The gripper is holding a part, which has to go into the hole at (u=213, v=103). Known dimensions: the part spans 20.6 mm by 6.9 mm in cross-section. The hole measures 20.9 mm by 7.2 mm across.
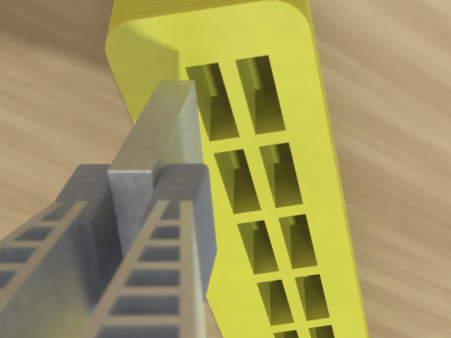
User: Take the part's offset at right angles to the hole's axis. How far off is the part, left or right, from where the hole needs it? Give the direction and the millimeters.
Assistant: 6 mm left

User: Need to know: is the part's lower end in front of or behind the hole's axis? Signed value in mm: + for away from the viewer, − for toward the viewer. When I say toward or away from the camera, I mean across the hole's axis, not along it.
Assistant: -4

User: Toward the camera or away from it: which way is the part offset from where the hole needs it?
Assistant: Toward

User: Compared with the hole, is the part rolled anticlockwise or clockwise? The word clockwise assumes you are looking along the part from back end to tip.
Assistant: Clockwise

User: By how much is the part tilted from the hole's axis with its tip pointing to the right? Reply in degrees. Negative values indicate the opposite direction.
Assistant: 7

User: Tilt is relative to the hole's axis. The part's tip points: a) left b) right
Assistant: b

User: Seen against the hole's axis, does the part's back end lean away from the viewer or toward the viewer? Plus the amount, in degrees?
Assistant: 16 degrees toward

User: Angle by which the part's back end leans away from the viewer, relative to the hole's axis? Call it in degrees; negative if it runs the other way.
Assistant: -16

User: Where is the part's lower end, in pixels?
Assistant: (183, 128)

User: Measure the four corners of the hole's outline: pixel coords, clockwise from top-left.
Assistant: (184, 67), (218, 62), (239, 137), (209, 141)

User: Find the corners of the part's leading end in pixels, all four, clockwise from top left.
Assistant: (160, 80), (194, 80), (204, 173), (172, 173)

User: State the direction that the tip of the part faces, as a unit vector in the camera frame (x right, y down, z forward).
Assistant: [-0.03, -0.51, 0.86]

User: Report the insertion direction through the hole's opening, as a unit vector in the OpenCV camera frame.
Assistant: [-0.09, -0.74, 0.67]

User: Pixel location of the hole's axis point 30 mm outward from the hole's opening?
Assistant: (208, 197)

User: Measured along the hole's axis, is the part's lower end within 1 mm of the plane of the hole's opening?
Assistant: No

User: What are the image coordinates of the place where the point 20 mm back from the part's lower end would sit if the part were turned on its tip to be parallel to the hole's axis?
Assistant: (177, 195)

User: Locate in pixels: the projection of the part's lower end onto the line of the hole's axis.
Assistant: (211, 144)

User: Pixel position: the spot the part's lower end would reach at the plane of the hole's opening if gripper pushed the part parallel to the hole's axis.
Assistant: (186, 87)
